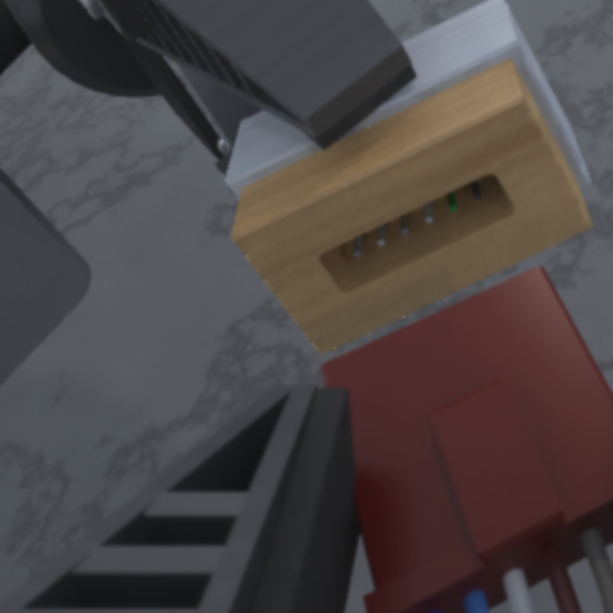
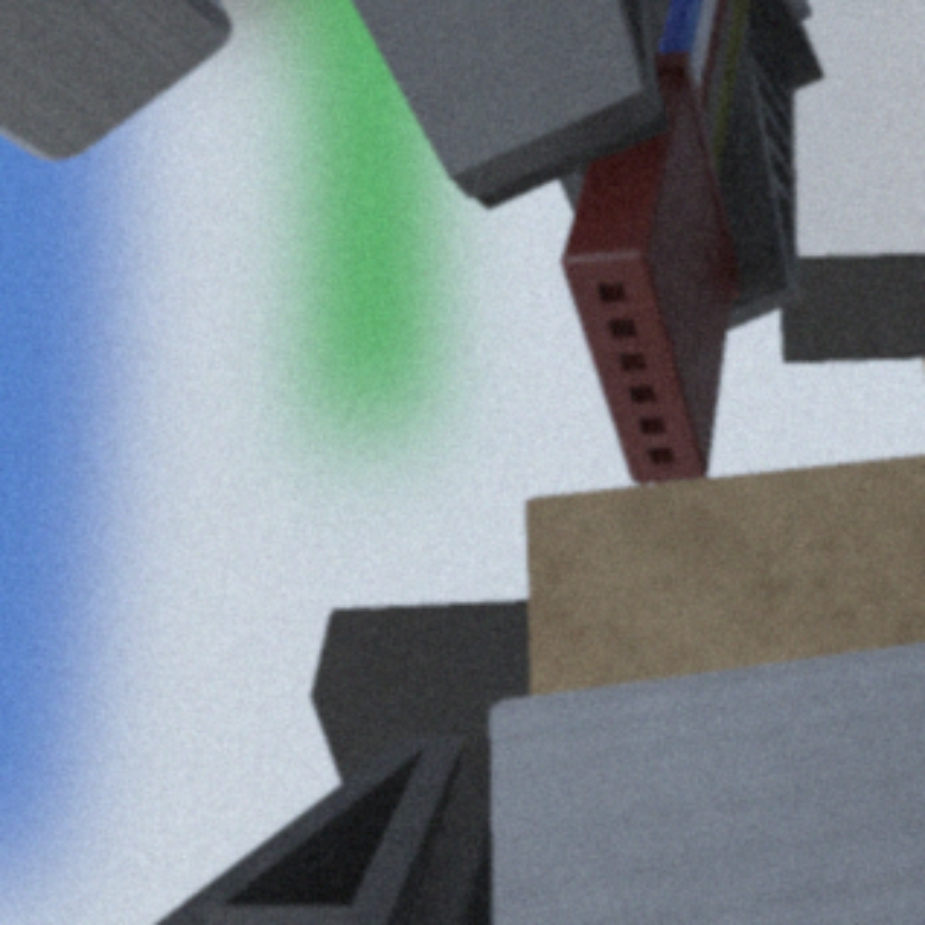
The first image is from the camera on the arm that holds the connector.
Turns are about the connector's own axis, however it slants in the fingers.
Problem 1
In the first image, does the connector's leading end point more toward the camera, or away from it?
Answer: Away
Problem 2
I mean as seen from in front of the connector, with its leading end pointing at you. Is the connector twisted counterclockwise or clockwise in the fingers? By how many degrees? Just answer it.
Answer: 8.8° clockwise
